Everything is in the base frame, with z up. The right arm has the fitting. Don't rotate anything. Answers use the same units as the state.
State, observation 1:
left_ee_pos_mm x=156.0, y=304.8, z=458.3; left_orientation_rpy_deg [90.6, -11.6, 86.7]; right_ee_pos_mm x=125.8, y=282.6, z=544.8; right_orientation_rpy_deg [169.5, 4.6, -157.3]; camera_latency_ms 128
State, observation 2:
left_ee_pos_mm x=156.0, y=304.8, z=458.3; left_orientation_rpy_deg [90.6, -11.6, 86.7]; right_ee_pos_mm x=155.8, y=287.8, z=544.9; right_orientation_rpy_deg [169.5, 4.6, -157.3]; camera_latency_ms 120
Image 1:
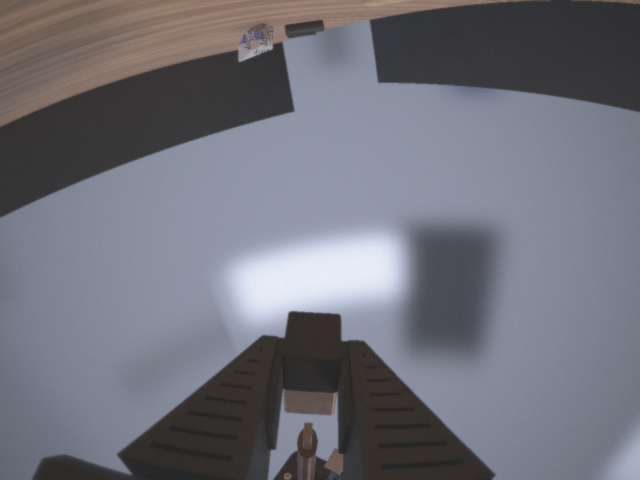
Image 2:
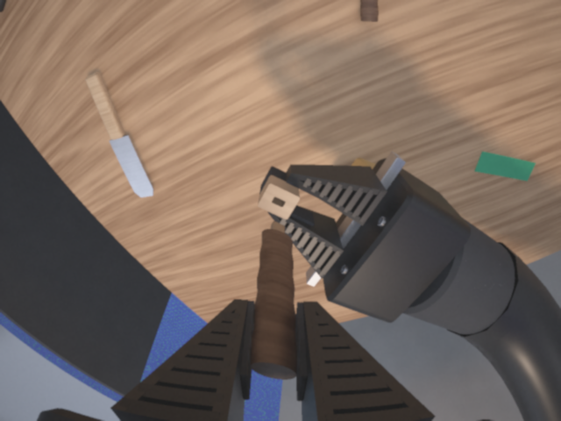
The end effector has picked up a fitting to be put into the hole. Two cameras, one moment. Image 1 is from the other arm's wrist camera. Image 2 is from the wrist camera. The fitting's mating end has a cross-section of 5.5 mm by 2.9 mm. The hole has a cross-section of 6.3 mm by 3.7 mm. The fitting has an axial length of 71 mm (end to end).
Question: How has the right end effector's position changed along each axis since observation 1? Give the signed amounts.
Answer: x=30.0, y=5.2, z=0.1
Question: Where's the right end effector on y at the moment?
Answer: 287.8
